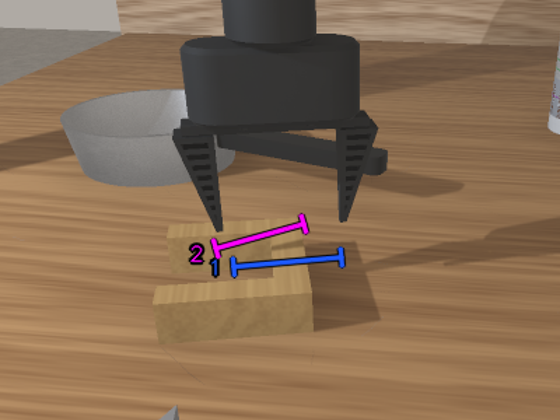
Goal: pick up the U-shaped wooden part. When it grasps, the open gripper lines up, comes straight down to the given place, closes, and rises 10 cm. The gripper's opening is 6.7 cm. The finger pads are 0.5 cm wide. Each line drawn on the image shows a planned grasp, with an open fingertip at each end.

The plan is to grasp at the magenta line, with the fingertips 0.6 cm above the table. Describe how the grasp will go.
A finger hits the U-shaped wooden part on the way in.
